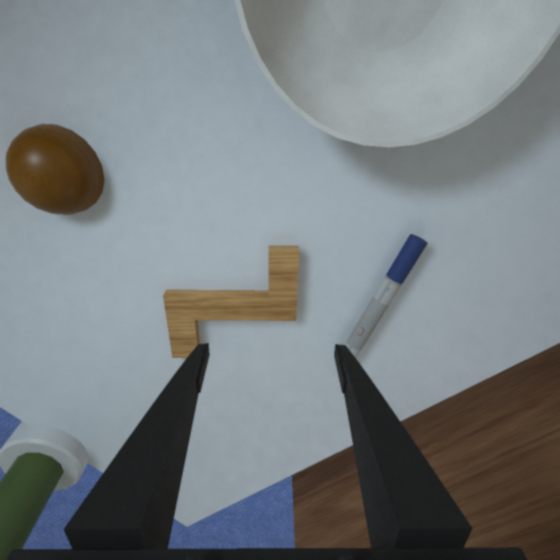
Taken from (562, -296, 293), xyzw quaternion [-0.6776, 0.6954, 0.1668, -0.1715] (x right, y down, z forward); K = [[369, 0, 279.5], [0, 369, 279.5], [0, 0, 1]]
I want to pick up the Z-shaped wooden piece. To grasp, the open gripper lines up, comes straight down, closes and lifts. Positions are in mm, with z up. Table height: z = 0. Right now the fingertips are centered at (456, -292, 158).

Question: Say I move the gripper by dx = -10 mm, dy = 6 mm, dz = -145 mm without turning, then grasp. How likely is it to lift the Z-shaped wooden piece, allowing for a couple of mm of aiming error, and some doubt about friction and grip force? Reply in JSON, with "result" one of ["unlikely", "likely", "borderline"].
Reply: {"result": "unlikely"}
